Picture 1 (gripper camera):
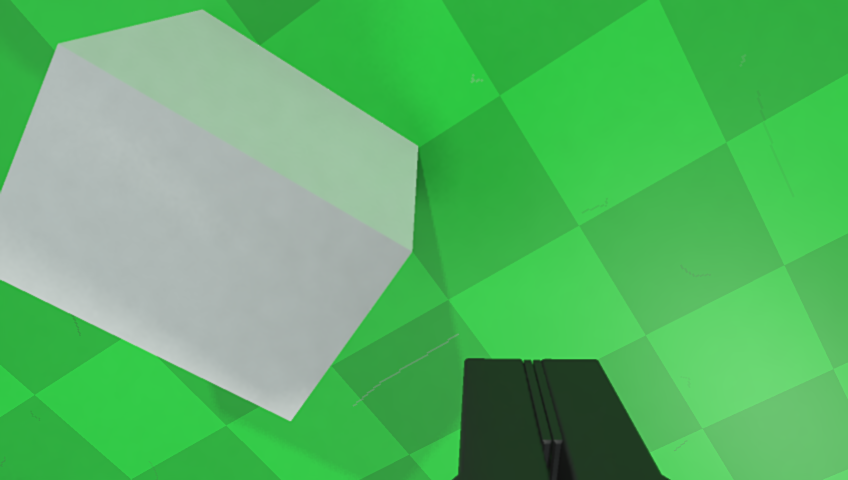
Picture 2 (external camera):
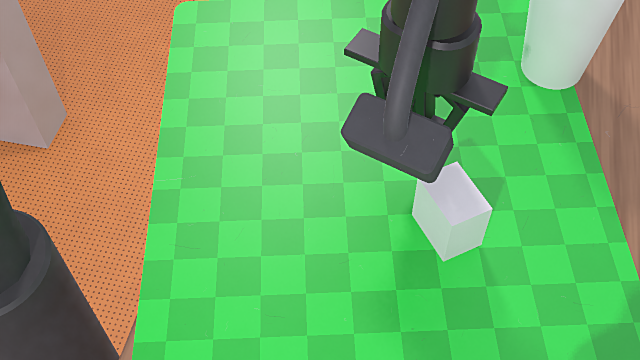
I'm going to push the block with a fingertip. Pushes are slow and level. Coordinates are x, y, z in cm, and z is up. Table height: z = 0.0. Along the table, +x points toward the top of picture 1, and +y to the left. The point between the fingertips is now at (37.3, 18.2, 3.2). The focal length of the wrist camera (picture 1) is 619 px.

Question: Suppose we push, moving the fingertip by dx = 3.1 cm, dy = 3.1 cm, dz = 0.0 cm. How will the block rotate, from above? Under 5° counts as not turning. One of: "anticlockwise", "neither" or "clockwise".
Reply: anticlockwise
